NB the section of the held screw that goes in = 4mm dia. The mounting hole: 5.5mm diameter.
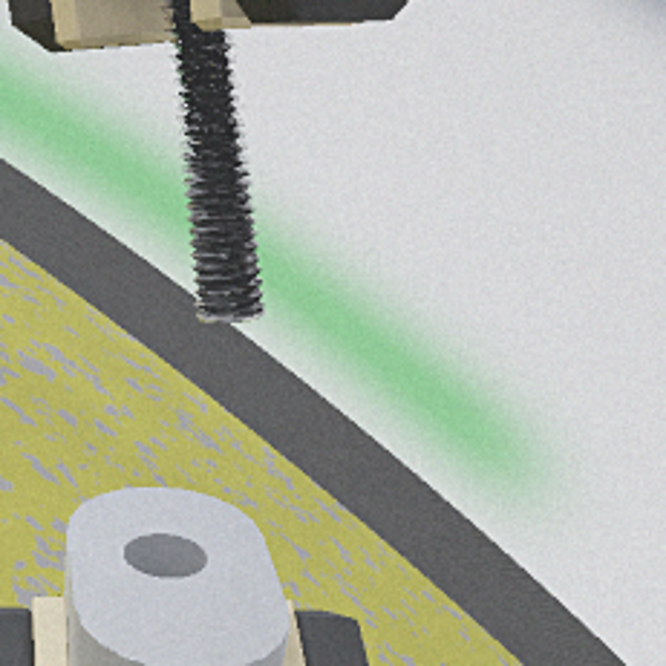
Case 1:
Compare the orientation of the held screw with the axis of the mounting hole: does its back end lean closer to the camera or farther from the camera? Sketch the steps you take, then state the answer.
If it were straight, the held screw would be seen about 70° from end-on
It's seen about 79° from end-on
Its back end leans 79 - 70 = 9° farther from the camera, so its tip points closer to the camera
So: Farther
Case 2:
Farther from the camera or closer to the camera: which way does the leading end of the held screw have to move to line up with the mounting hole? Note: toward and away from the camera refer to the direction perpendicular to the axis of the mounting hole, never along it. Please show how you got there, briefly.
Tip at (231, 316), mounting hole at (165, 555)
Gap along the axis ≈ 17.6 mm
Pushed straight in, it lands at (202, 576)
Its miss has a component of 16.9 px closer to the camera
Scale that way ≈ 8.19 px/mm
Offset = 16.9 / 8.19 = 2.1 mm
So: Farther
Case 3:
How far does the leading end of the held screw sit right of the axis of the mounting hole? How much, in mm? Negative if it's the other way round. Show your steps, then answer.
Tip at (231, 316), mounting hole at (165, 555)
Gap along the axis ≈ 17.6 mm
Pushed straight in, it lands at (202, 576)
Its miss has a component of 39.3 px right
Scale that way ≈ 15.53 px/mm
Offset = 39.3 / 15.53 = 2.5 mm
So: +2.5
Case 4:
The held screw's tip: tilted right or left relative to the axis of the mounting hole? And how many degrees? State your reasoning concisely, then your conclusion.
Tip at (231, 316)
10 mm back along its center line: (213, 141)
If it were straight, that would be at (246, 145)
The difference has a component of 33.2 px left
At about 18.68 px/mm, that's 33.2 / 18.68 = 1.8 mm
Its back end leans asin(1.8 / 10) = 10° that way, so its tip points right
So: 10 deg right
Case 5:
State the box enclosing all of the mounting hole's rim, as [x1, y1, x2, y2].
[123, 533, 207, 578]
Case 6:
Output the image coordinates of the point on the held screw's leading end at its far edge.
(232, 310)
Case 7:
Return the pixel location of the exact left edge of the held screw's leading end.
(197, 319)
